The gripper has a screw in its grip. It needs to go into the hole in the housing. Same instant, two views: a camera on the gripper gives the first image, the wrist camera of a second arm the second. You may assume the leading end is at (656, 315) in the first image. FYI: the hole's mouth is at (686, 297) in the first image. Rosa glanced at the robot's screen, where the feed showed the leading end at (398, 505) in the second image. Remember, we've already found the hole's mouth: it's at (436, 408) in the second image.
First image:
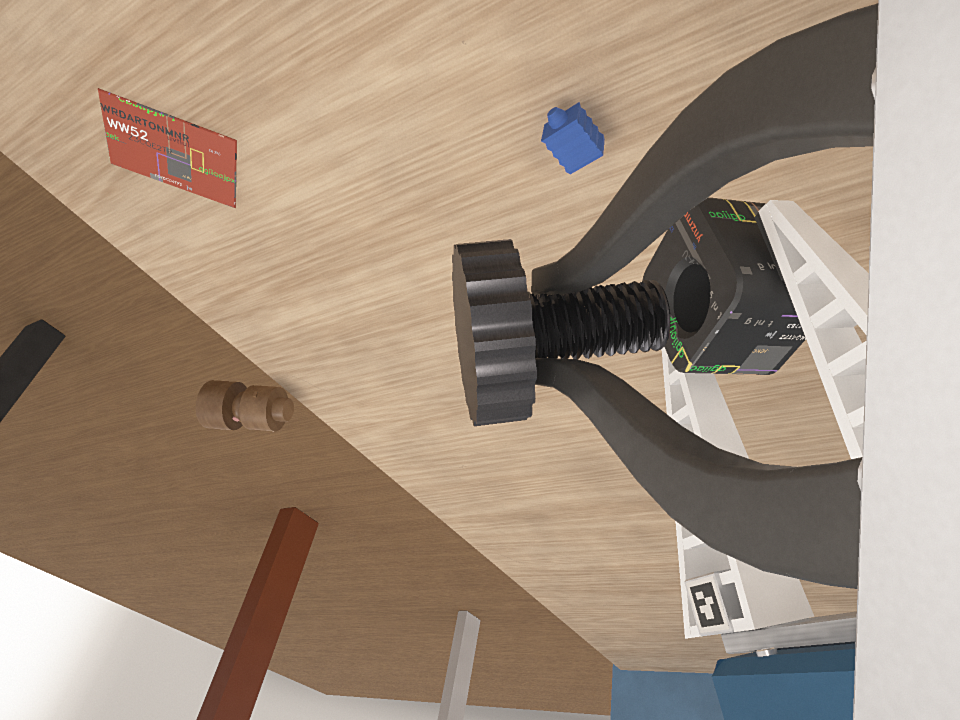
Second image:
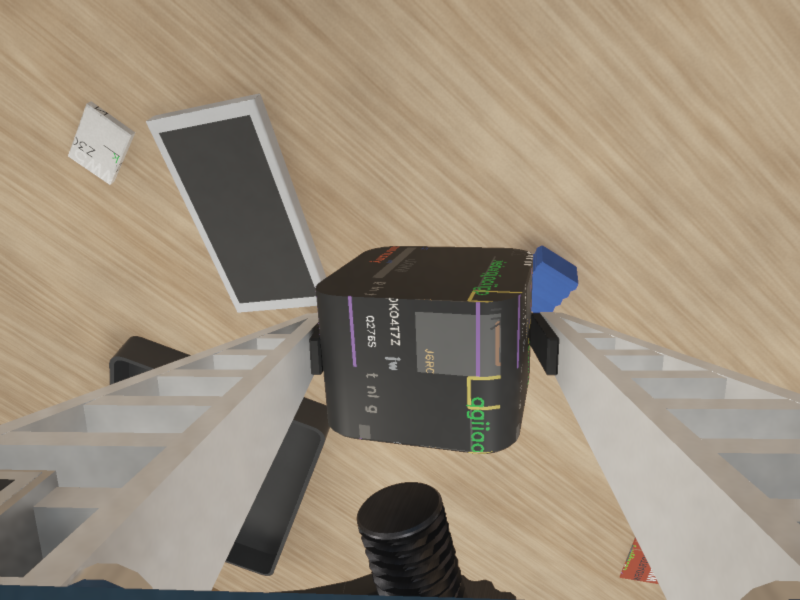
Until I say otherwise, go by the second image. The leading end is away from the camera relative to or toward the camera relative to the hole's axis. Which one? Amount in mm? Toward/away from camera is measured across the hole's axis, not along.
toward, 12 mm

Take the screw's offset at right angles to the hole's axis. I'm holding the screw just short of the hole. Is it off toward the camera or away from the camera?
It's off toward the camera.

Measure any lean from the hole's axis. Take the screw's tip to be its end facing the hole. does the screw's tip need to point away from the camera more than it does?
no

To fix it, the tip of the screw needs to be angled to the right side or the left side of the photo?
It needs to be angled to the right side.

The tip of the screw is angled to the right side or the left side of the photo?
It is angled to the left side.

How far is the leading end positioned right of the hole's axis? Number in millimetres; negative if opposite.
-9

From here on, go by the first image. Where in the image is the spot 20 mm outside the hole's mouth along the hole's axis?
(625, 294)

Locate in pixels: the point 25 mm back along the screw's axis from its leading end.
(567, 324)

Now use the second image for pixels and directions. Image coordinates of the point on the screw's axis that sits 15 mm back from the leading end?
(413, 563)

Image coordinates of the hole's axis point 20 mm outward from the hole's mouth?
(438, 482)

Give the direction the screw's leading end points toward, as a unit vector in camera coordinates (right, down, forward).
[-0.23, -0.94, -0.24]

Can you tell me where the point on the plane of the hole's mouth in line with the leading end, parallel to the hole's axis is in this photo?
(394, 436)

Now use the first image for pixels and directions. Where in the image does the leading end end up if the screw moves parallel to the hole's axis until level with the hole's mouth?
(712, 317)

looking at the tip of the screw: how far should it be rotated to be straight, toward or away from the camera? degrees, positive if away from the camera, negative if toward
+7°

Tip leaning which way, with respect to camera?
Toward the camera.

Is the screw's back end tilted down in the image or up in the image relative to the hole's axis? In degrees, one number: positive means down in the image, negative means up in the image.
9

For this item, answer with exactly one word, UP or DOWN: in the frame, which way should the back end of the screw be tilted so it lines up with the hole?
UP
